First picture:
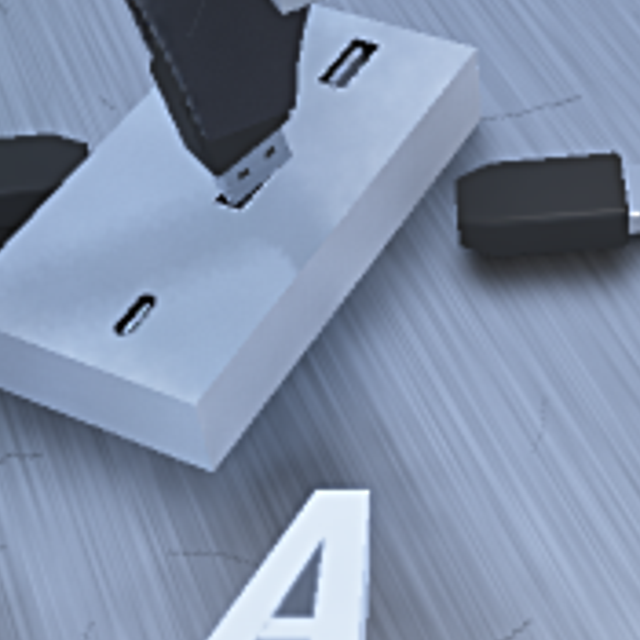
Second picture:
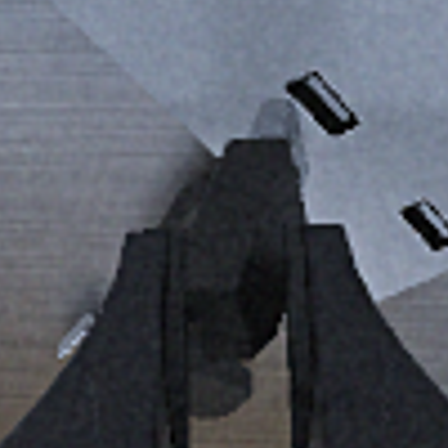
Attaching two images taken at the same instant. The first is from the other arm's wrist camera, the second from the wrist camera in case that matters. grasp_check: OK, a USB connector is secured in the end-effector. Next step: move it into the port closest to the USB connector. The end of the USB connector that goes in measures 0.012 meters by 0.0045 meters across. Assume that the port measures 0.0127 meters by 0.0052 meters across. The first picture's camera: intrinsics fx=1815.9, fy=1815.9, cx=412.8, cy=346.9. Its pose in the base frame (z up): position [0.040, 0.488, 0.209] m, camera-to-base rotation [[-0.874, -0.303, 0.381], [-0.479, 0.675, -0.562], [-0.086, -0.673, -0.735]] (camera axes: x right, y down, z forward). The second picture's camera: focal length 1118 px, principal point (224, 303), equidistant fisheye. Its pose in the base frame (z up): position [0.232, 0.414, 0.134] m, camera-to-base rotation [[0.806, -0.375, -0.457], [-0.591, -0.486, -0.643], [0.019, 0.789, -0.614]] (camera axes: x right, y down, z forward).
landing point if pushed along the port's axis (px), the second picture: (283, 104)
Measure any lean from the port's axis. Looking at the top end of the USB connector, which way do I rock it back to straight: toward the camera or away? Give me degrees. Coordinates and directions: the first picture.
Away from the camera, 17°
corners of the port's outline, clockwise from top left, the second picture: (283, 86), (315, 69), (362, 123), (332, 138)
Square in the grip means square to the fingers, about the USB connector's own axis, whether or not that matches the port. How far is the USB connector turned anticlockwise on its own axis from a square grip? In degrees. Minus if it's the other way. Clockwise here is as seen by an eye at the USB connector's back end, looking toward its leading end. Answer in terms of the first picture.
12
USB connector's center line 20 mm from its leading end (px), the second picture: (255, 221)
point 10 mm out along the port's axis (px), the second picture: (329, 154)
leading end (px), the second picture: (286, 135)
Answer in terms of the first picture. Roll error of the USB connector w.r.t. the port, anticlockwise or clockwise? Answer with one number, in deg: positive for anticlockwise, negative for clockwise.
-21
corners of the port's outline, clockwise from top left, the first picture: (256, 152), (283, 161), (241, 210), (213, 201)
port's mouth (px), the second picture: (324, 105)
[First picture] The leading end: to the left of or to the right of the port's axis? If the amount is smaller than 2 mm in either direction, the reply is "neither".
neither
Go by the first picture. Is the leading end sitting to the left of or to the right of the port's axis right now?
right
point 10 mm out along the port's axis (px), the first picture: (239, 133)
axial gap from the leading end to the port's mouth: 6 mm
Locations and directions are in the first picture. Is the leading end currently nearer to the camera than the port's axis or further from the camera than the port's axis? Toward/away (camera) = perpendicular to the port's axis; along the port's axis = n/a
nearer
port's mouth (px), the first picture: (248, 181)
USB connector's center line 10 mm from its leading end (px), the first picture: (241, 139)
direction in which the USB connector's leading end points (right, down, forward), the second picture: [0.23, -0.65, 0.72]
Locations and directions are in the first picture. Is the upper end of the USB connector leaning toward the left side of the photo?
Yes
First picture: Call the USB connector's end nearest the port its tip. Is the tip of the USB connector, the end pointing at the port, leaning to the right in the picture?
Yes
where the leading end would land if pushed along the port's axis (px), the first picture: (261, 202)
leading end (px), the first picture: (255, 173)
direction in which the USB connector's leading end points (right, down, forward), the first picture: [0.13, 0.42, 0.90]
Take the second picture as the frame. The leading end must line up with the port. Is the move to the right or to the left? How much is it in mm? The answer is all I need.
6 mm right
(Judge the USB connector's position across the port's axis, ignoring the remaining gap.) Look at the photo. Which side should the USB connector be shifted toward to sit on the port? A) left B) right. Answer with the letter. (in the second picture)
B
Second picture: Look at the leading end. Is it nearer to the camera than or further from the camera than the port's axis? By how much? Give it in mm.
1 mm nearer
